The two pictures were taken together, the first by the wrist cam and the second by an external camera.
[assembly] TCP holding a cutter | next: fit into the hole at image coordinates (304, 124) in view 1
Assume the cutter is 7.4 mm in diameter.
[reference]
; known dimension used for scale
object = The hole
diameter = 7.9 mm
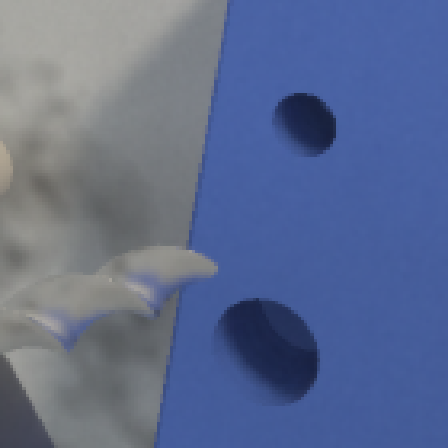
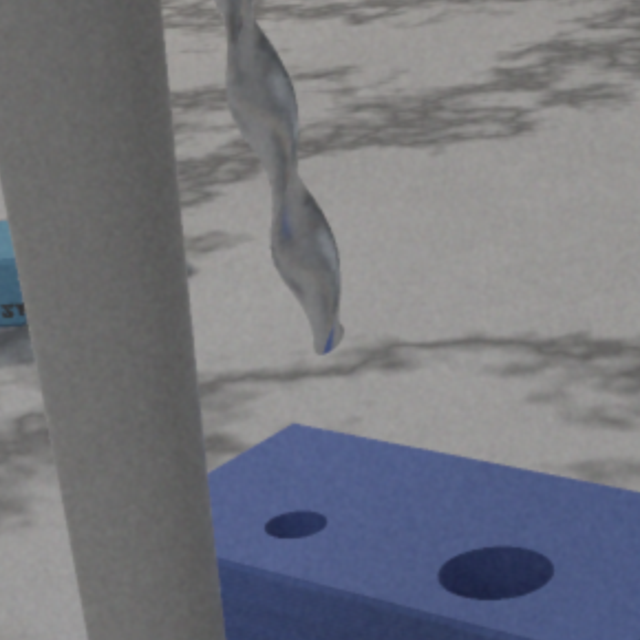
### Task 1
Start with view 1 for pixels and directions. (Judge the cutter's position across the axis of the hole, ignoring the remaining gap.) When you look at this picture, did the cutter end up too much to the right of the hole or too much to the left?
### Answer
left
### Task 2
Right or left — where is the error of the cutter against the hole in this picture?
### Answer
Left
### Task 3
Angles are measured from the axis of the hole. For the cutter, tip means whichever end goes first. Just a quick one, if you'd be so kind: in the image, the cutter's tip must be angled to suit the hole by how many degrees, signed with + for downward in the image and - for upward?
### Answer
-5°
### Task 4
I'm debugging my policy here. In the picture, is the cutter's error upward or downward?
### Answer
Downward
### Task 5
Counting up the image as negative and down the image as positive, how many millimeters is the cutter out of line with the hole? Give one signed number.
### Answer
+11 mm
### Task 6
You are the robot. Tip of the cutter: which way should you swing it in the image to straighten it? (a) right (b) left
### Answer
b
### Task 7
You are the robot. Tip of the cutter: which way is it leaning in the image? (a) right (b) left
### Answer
a
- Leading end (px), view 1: (187, 268)
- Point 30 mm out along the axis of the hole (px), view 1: (235, 181)
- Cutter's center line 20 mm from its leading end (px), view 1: (99, 300)
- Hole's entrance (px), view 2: (295, 524)
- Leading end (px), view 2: (329, 339)
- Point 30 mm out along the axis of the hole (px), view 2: (268, 295)
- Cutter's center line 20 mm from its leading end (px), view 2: (284, 180)
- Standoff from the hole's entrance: 28 mm
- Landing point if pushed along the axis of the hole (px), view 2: (352, 557)
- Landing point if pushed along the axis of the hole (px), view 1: (255, 208)
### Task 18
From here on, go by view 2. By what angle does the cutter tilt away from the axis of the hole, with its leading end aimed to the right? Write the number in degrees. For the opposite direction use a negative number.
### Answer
+9
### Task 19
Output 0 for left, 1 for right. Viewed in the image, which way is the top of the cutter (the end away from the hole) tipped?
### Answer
0
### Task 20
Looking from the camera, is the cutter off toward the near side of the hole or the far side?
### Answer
Near side
